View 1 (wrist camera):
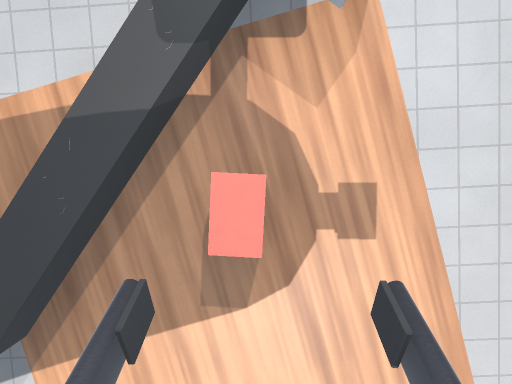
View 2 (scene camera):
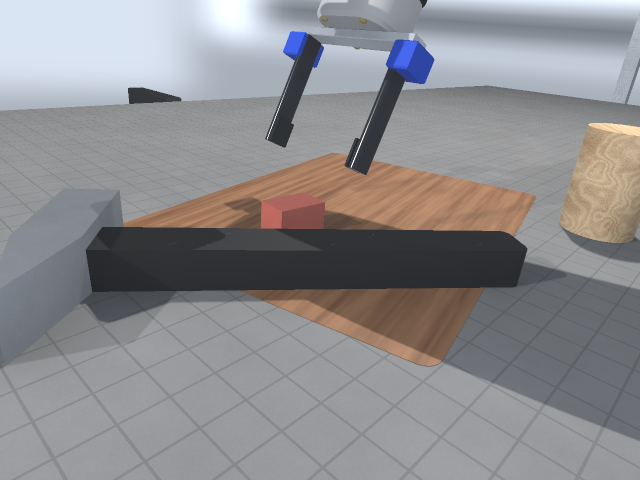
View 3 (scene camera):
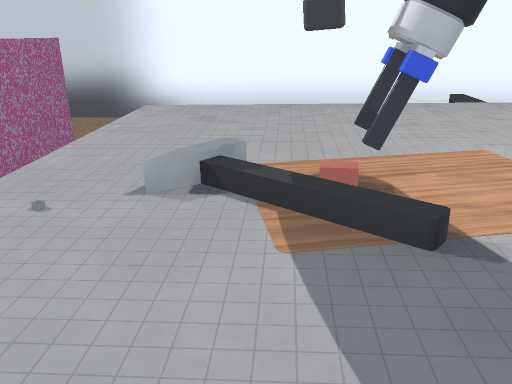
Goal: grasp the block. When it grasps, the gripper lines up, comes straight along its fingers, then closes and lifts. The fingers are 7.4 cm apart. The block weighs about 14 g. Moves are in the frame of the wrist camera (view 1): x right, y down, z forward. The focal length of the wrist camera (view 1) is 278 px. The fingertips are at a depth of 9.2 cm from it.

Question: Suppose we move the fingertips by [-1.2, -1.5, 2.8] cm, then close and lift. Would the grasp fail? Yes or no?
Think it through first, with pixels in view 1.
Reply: Open fingertips: [147, 237] and [318, 237]
Their height above the table: 1.6 cm
Way in: clear.
The fingers overlap it by 0.6 cm from their tips.
Width at the pads: 2.3 cm
Once gripped, the pads press on it head-on.
Weight: about 14 g
Center of mass: [238, 212]
The pads can hold that.
Answer: No
